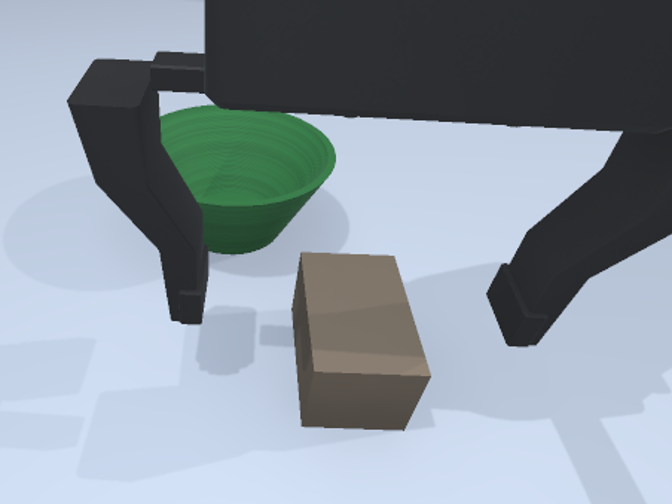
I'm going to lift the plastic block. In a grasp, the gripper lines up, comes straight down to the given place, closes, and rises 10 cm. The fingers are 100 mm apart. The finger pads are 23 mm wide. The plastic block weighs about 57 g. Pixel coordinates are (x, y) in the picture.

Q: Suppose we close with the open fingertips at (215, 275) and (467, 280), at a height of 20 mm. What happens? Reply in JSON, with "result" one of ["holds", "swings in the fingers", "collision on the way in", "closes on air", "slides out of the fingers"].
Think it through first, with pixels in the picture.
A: Way in: clear.
The fingers overlap it by 11 mm from their tips.
Width at the pads: 35 mm
Once gripped, the pads press on it head-on.
Weight: about 57 g
Center of mass: (350, 337), 25 mm horizontally from the middle of where it's gripped
The pads can hold that.
Answer: {"result": "holds"}
